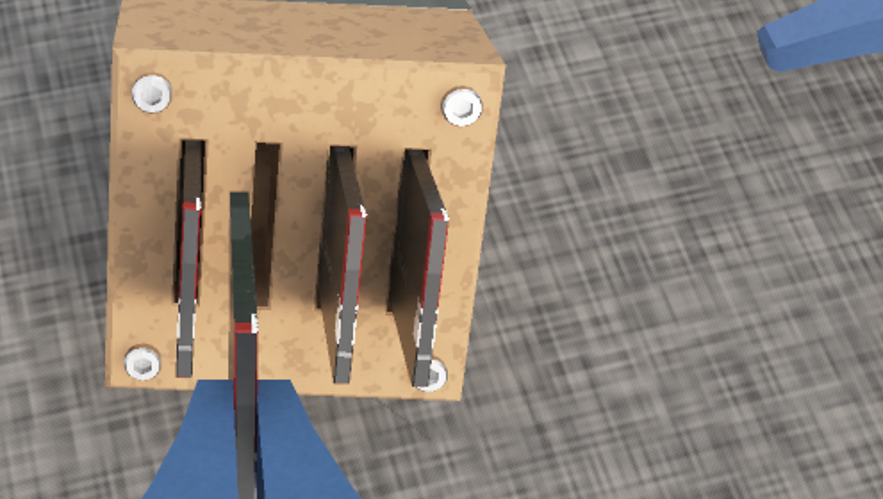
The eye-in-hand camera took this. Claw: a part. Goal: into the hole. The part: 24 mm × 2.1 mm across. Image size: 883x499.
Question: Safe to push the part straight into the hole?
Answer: Not yet. Swing the part's back end 3° to the far side, pivoting on its leading end. Roll it 3° clockwise, as seen from its back end. Shift the part 3.5 mm right and 7.5 mm to the far side. Then guide it straight in.
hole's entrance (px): (262, 227)
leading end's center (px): (238, 288)
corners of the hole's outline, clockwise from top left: (256, 143), (280, 144), (268, 308), (245, 307)
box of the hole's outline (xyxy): [245, 143, 280, 308]
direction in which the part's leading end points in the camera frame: [0.00, -0.30, 0.95]
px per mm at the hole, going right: 7.3
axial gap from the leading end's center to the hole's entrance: 29.3 mm
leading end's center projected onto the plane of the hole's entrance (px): (233, 179)
